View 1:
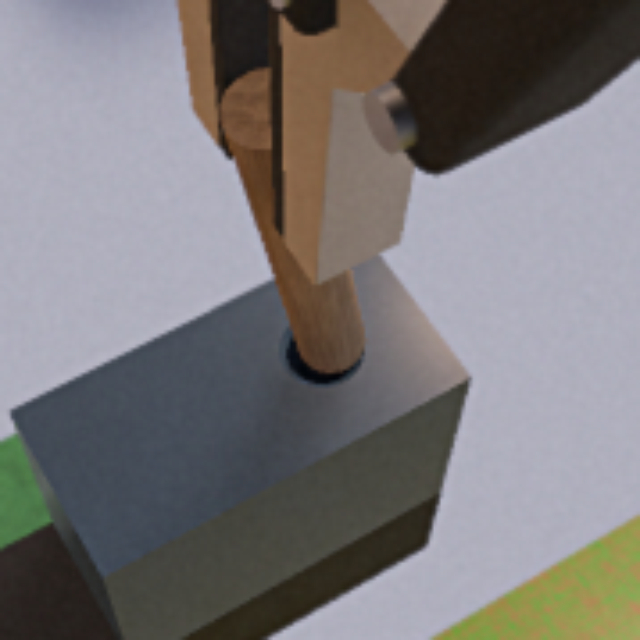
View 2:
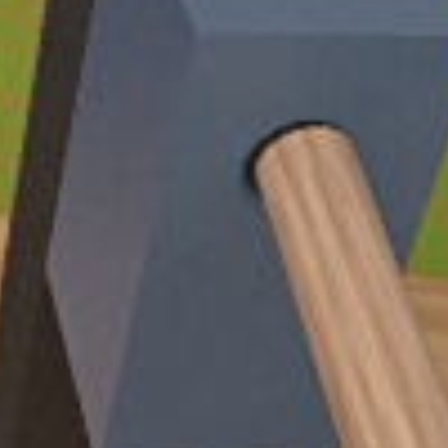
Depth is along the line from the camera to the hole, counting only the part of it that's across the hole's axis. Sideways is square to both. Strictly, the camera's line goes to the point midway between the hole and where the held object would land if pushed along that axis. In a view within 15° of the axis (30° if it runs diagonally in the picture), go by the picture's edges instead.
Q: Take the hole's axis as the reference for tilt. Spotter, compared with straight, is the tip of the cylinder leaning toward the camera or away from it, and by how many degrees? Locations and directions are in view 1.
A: Away from the camera, 6.6°

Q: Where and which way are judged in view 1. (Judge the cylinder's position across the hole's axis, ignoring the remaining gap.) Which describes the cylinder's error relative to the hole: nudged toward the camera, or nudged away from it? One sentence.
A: It's nudged away from the camera.

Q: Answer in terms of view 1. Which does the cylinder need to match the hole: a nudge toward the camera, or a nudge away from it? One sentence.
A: It needs a nudge toward the camera.

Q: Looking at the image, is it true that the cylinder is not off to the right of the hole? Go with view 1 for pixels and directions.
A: No

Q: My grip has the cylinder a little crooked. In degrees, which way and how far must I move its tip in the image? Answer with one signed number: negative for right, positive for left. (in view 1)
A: 7.8°
